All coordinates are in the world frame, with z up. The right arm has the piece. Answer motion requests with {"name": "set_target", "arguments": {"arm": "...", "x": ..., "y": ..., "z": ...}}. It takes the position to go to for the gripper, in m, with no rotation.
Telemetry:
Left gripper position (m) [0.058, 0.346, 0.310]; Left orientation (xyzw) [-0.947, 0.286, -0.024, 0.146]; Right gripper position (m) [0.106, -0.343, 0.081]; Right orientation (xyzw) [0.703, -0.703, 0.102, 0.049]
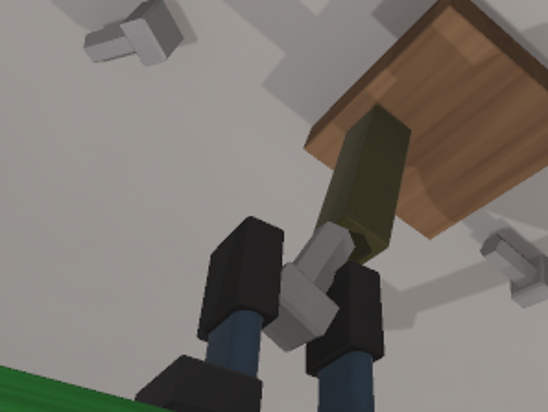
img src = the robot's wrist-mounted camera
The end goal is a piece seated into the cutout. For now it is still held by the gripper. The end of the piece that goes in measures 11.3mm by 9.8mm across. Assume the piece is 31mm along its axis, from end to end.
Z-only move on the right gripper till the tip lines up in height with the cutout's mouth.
{"name": "set_target", "arguments": {"arm": "right", "x": 0.106, "y": -0.343, "z": 0.079}}
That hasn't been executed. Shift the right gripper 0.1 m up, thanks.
{"name": "set_target", "arguments": {"arm": "right", "x": 0.106, "y": -0.343, "z": 0.181}}
